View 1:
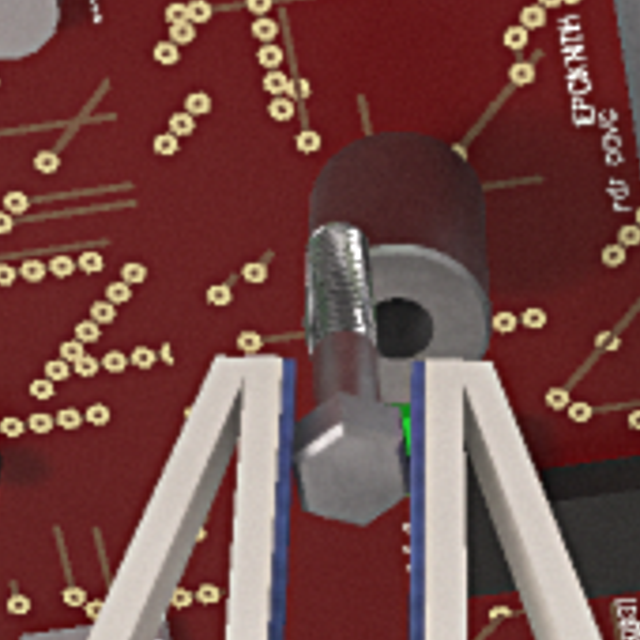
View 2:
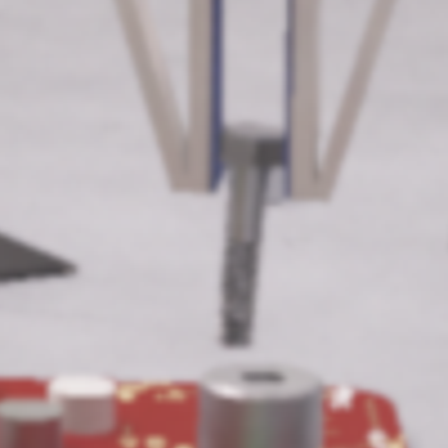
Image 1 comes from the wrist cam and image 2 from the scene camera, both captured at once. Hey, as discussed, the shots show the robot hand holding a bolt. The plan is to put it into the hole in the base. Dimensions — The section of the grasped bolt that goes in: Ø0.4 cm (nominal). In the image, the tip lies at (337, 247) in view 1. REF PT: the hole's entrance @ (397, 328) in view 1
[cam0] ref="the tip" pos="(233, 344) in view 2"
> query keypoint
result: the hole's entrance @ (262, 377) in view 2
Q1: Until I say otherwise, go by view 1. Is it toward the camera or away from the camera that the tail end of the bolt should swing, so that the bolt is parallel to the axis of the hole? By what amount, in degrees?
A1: Toward, 2 degrees

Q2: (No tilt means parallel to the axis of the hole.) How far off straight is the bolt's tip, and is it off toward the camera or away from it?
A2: 2°, toward the camera

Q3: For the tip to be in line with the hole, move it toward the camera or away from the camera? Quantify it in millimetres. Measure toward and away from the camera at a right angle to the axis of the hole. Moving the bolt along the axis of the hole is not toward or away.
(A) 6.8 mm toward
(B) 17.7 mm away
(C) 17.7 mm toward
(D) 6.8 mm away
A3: D

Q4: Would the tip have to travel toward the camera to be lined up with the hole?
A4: No

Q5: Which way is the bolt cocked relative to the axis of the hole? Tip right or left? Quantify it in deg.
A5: Left, 3 degrees

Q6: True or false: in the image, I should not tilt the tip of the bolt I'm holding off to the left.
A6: True

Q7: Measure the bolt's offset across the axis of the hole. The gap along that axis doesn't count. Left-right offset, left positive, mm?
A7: 3.9 mm

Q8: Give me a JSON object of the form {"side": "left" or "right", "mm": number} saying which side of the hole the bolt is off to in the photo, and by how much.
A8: {"side": "left", "mm": 3.9}
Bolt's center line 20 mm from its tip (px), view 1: (351, 459)
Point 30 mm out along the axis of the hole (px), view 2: (275, 71)
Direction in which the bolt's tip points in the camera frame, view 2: [-0.09, 0.97, 0.20]
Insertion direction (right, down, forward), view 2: [-0.04, 0.99, 0.16]
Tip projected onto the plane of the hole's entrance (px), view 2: (232, 357)
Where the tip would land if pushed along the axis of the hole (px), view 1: (338, 235)

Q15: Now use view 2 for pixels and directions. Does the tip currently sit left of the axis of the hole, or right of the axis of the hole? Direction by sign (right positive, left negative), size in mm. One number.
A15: -2.9

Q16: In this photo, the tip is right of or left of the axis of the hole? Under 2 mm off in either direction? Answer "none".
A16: Left
